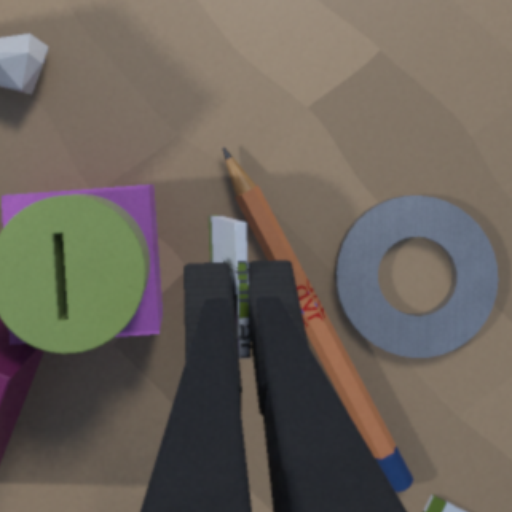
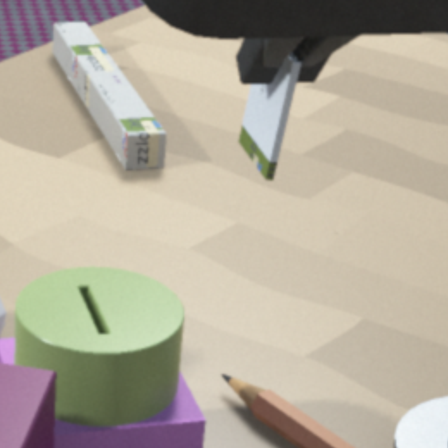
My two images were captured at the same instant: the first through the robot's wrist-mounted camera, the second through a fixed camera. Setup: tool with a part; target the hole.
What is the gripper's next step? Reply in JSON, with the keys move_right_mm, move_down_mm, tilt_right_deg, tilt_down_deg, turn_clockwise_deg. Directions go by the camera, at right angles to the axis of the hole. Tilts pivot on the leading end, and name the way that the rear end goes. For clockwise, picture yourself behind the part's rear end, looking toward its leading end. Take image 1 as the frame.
{"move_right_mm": -42.2, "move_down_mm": 7.5, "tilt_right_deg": -7, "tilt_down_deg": 0, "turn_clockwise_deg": -2}
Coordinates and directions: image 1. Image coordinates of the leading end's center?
(214, 268)
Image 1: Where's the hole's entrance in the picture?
(60, 276)
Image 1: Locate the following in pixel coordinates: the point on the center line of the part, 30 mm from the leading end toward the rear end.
(240, 288)
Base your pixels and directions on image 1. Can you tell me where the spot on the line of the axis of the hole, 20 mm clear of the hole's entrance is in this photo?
(45, 288)
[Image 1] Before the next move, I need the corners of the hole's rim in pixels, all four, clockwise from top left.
(53, 233), (62, 233), (68, 320), (58, 320)
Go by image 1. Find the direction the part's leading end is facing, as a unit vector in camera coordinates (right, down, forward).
[-0.12, 0.06, 0.99]
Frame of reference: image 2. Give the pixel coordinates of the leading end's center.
(255, 161)
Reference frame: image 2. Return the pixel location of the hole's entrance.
(93, 309)
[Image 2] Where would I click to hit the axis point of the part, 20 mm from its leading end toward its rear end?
(271, 89)
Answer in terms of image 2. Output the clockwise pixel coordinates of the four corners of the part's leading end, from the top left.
(238, 142), (245, 143), (273, 181), (265, 180)
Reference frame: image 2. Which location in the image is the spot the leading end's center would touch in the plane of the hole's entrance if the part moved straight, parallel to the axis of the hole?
(241, 288)
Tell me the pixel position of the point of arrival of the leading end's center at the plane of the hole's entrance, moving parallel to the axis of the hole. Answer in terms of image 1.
(208, 250)
